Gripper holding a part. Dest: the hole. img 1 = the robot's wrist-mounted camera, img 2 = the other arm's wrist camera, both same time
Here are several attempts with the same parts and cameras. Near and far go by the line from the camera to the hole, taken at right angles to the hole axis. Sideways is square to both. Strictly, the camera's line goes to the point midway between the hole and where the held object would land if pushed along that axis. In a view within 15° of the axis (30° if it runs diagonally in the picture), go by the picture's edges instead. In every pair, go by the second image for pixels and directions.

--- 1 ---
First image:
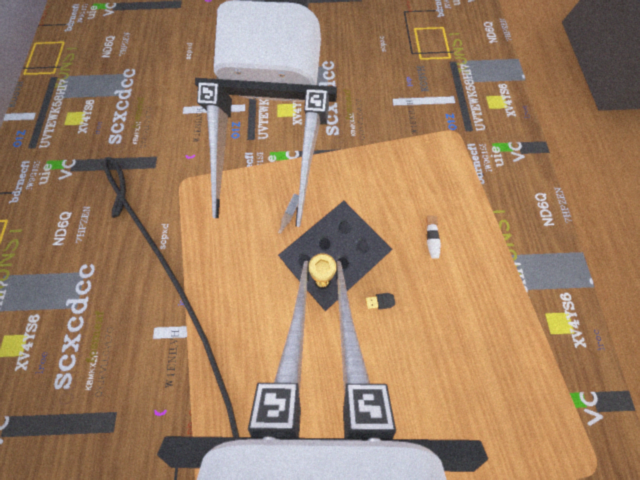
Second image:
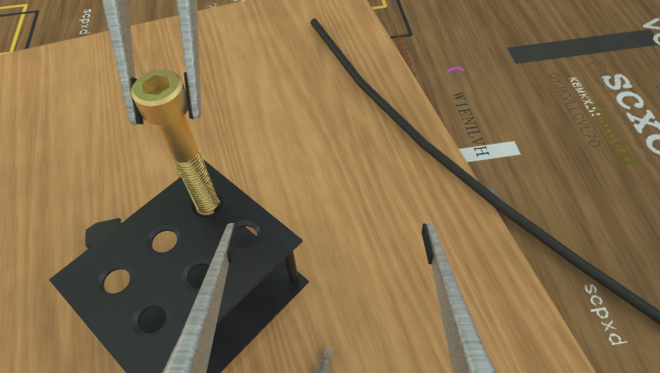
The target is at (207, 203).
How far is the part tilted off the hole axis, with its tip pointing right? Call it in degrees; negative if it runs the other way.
0.0
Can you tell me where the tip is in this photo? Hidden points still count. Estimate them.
(207, 203)
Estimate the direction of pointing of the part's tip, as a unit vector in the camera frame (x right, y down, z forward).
[0.03, 0.57, 0.82]

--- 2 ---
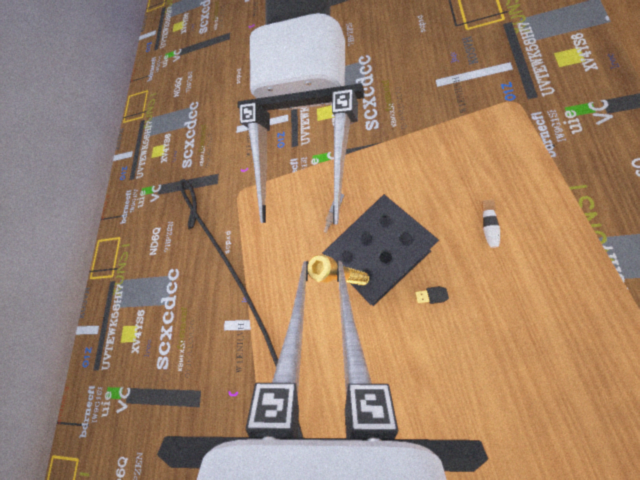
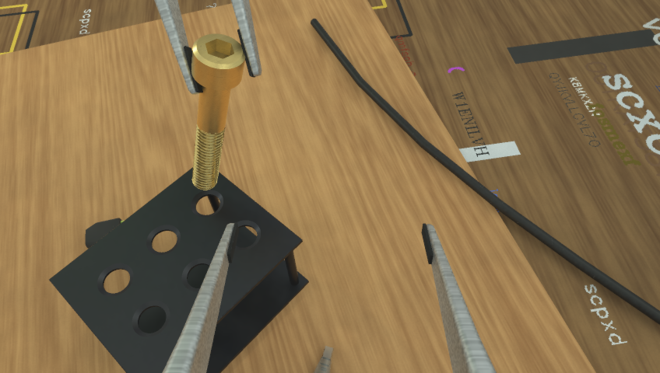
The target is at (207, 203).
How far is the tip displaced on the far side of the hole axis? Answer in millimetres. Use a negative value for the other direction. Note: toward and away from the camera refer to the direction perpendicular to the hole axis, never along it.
3.6
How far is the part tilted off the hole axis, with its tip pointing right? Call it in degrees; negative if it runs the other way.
-16.1
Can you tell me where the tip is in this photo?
(204, 180)
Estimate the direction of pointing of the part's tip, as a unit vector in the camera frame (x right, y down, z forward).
[-0.26, 0.58, 0.77]

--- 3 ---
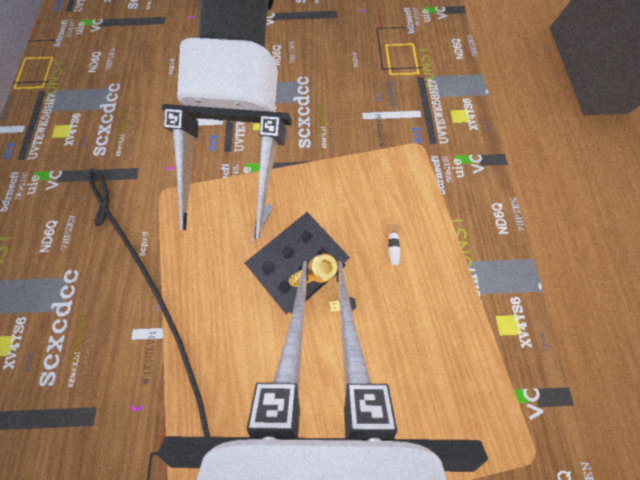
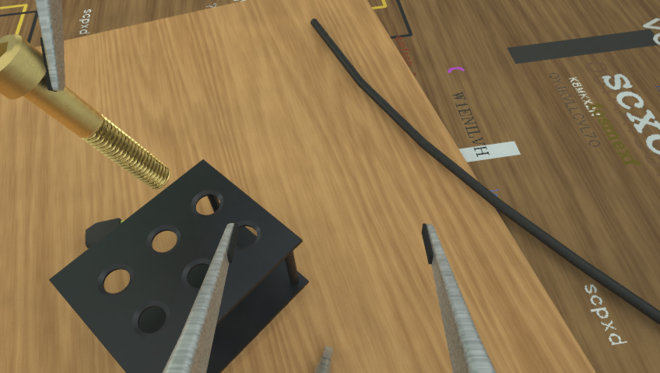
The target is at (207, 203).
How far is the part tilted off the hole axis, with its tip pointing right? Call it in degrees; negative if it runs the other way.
19.3
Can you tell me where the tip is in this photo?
(160, 178)
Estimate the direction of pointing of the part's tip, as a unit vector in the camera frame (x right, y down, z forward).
[0.38, 0.48, 0.79]

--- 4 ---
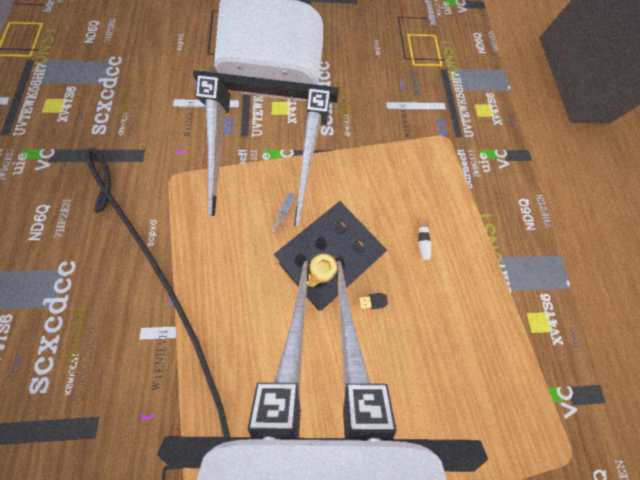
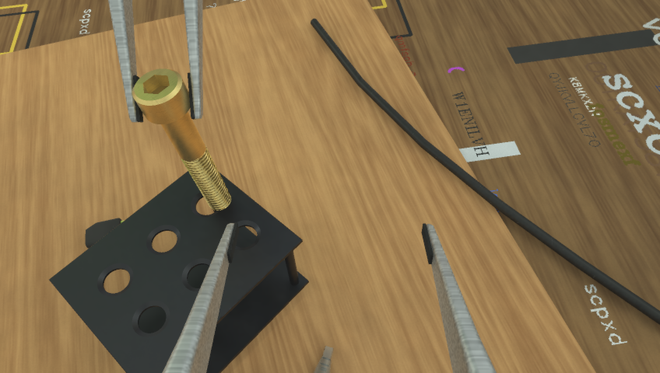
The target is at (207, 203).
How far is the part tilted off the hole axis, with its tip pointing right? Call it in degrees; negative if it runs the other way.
4.3
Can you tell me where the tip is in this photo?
(220, 201)
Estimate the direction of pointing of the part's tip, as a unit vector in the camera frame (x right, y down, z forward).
[0.11, 0.56, 0.82]

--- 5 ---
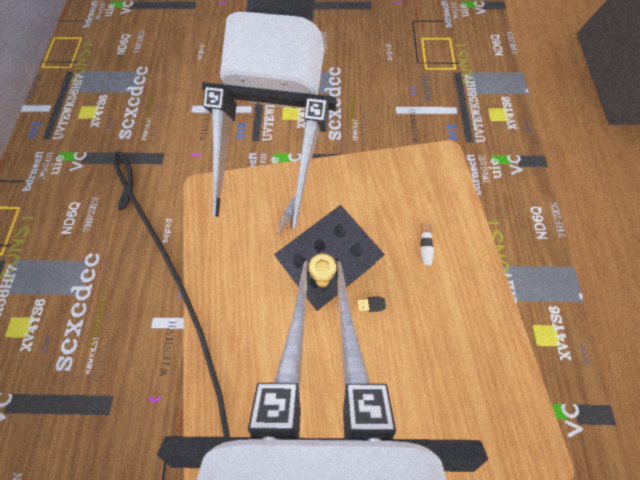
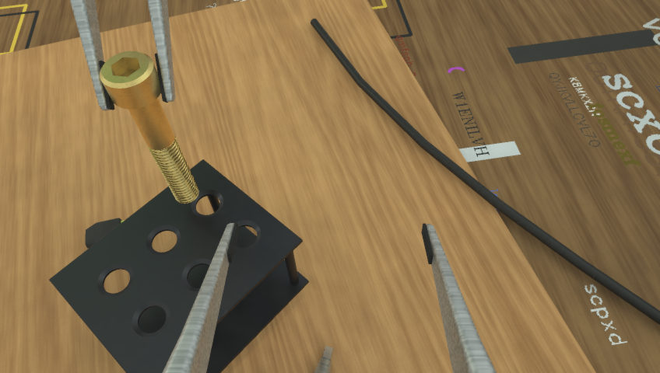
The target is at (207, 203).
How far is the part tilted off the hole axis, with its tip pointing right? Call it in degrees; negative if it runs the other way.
0.0
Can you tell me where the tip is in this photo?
(187, 194)
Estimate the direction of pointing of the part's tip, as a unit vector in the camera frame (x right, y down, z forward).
[0.03, 0.57, 0.82]
